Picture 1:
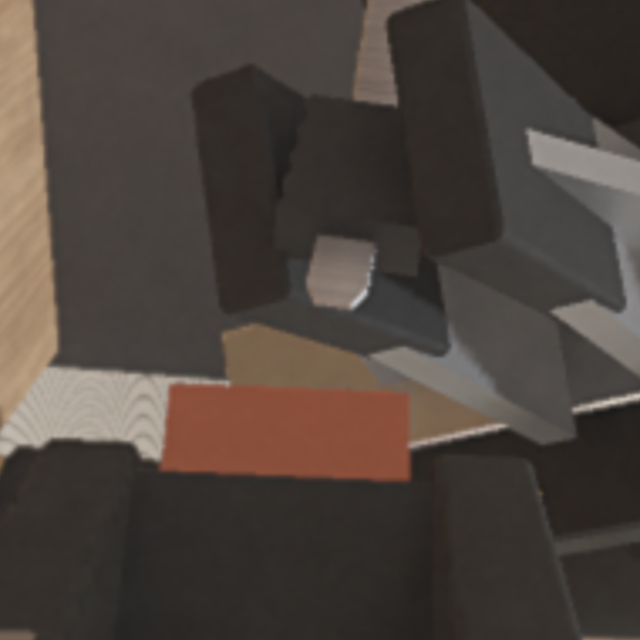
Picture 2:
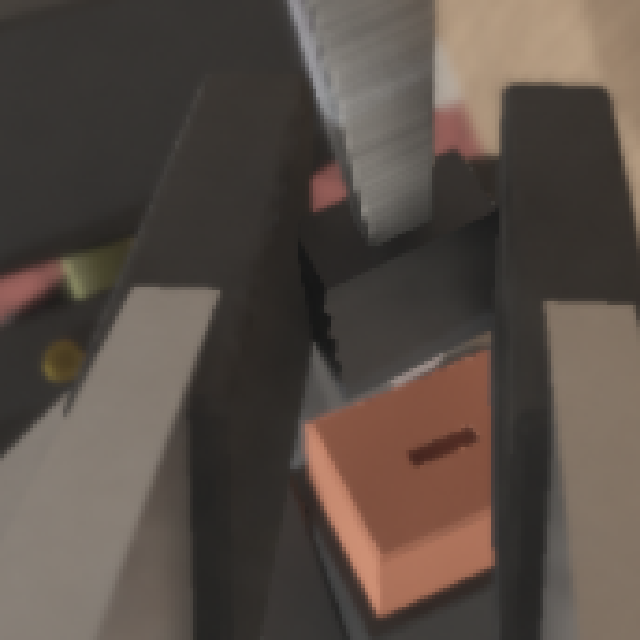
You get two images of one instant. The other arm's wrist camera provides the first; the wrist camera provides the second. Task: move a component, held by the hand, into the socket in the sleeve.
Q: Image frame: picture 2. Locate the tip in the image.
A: (415, 372)

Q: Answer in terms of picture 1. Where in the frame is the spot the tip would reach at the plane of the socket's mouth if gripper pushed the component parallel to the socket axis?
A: (326, 436)

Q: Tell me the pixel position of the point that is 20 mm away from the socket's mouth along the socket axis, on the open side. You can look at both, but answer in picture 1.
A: (302, 207)

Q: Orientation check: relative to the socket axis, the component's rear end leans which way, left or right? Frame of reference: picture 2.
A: left

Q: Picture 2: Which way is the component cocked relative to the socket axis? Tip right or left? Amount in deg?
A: right, 3°

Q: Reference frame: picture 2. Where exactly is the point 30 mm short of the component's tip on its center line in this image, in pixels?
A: (380, 121)

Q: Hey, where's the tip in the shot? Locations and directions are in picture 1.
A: (332, 304)

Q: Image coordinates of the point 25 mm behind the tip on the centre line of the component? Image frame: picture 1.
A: (381, 90)

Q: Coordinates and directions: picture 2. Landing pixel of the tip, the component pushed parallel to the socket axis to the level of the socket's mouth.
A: (414, 466)

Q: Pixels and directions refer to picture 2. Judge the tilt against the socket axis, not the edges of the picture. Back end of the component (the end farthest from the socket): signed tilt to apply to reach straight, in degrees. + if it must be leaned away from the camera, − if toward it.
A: 10°

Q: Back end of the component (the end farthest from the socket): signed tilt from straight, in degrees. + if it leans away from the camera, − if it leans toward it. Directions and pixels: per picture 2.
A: -10°

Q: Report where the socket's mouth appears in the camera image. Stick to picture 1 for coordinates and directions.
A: (289, 430)

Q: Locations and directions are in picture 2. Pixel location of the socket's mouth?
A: (443, 445)

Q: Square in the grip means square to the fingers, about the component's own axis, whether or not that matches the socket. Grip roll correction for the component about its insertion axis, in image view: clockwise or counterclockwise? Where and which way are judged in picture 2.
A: clockwise

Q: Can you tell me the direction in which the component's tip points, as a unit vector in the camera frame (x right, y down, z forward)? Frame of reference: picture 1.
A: [-0.19, 0.78, -0.59]

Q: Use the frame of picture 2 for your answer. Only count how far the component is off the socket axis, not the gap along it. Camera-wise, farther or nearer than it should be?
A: Nearer

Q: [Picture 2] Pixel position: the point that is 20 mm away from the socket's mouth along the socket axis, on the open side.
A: (448, 270)
